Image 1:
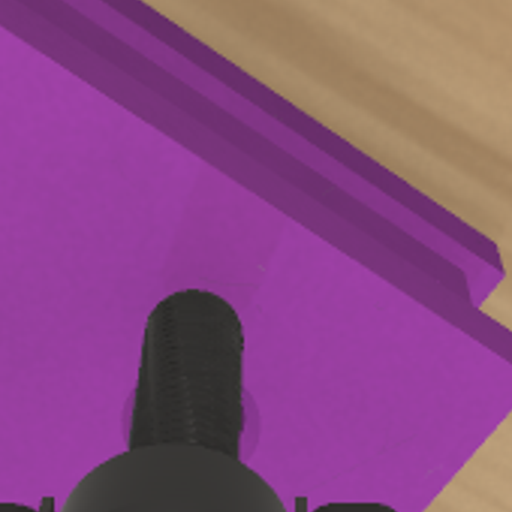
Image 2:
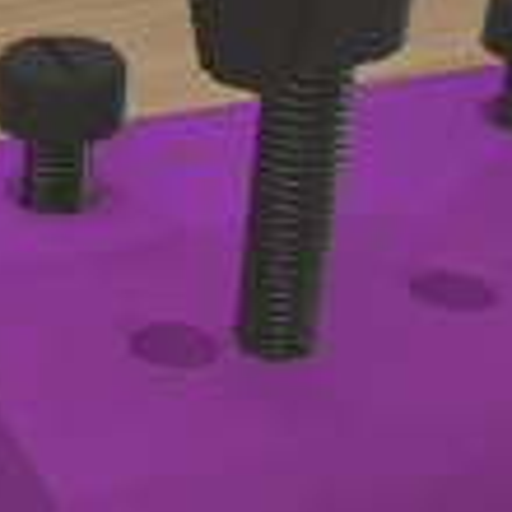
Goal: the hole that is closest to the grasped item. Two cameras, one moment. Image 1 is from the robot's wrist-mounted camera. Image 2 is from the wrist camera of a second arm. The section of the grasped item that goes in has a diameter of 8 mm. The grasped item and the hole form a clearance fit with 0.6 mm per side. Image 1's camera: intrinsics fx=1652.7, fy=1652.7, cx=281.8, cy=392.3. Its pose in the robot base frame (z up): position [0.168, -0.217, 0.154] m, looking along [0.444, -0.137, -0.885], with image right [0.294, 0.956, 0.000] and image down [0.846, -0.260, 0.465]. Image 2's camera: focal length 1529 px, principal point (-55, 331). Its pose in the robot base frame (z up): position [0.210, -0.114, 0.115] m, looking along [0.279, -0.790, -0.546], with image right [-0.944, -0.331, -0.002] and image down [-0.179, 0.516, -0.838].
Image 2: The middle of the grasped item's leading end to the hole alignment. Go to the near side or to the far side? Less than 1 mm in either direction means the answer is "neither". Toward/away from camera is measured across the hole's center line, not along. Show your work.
Image 2: tip at (272, 340), hole at (175, 334)
Image 1: tip at (194, 331), hole at (191, 425)
Let g be the gap along the axis, d the offset away from image 2's camera, and s the offset to the right in image 2
s ≈ 9.4 mm
In image 2 it looks 0.3 mm out along the axis: 0.84 g + 0.54 d - 0.02 s = 0.3
In image 1 it looks -0.5 mm across the axis (right is positive): -0.86 d - 0.51 s = -0.5
Solving: g = 3.8 mm, d = -5.0 mm
So: far side
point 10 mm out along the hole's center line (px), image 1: (184, 485)
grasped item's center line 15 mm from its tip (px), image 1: (186, 421)
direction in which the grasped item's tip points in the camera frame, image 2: [0.01, 0.83, 0.55]
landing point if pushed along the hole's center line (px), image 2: (268, 373)
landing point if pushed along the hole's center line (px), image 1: (196, 312)
